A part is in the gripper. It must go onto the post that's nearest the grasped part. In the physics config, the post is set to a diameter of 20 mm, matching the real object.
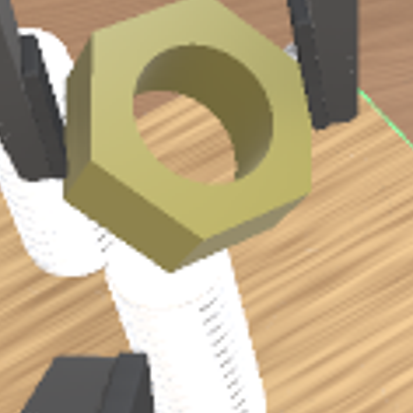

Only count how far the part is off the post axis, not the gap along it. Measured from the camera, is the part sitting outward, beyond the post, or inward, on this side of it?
Outward
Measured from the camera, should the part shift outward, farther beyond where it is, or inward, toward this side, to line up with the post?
Inward
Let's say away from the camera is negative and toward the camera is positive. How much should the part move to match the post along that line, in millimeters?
+3.3 mm
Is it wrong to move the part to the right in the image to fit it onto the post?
Yes
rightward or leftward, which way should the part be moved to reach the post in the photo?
leftward
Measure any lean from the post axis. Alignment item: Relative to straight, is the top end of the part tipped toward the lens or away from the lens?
The top end is tipped 27.7° toward the lens.
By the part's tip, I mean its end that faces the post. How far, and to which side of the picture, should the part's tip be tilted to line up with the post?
21.0° to the right
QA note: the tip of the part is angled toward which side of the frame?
Left
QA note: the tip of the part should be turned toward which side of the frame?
Right
